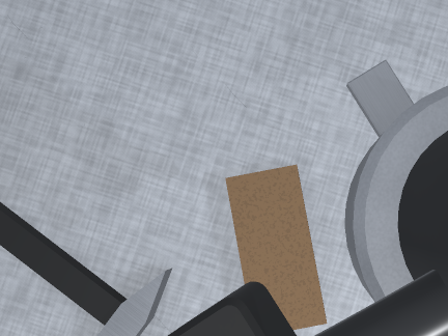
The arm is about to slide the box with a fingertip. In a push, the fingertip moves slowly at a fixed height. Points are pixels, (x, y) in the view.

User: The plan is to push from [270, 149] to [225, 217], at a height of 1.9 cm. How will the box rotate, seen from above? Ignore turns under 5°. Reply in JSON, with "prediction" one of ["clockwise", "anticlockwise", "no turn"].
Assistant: {"prediction": "anticlockwise"}
